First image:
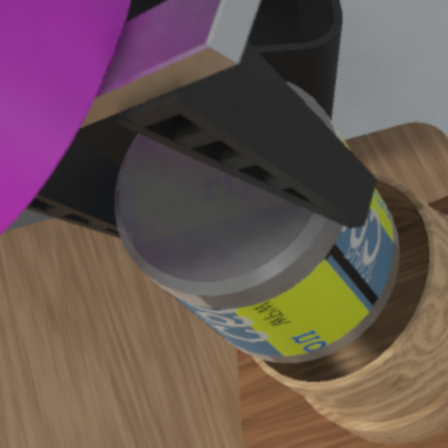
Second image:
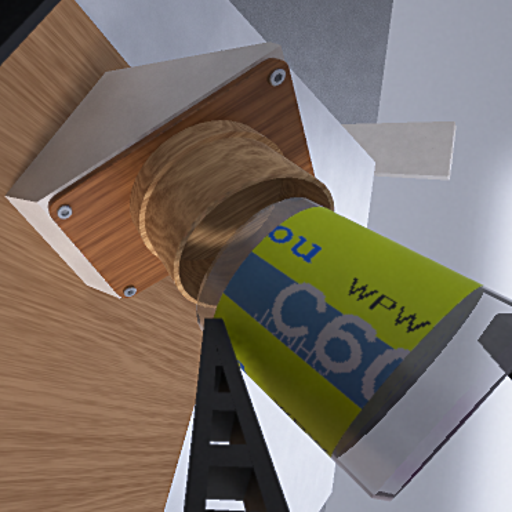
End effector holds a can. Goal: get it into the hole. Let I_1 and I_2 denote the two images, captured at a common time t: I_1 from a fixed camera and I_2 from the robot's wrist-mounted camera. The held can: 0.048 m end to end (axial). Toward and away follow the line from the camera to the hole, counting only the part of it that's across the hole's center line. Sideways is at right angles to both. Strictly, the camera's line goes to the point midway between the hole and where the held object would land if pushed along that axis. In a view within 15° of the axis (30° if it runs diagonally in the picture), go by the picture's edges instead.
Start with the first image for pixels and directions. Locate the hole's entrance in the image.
(331, 275)
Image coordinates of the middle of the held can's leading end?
(298, 263)
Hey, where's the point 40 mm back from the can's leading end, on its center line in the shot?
(234, 192)
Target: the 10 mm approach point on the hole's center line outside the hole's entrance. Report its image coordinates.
(306, 258)
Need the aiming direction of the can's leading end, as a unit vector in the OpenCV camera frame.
[0.41, 0.45, 0.79]
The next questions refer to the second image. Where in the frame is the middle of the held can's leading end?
(253, 266)
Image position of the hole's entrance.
(255, 248)
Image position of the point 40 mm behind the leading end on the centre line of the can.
(415, 382)
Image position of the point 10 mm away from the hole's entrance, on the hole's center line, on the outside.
(277, 271)
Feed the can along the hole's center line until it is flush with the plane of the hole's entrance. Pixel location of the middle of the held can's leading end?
(240, 251)
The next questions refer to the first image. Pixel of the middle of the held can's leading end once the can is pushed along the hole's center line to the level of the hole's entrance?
(314, 274)
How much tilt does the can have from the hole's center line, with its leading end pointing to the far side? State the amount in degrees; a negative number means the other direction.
16
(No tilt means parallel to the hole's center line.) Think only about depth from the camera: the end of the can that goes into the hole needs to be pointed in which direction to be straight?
Toward the camera
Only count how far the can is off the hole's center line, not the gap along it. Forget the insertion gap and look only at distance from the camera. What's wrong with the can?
Too far from the camera.
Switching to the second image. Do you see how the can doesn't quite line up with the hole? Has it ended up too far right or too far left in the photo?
It's ended up too far left.
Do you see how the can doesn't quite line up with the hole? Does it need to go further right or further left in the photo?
It needs to go further right.
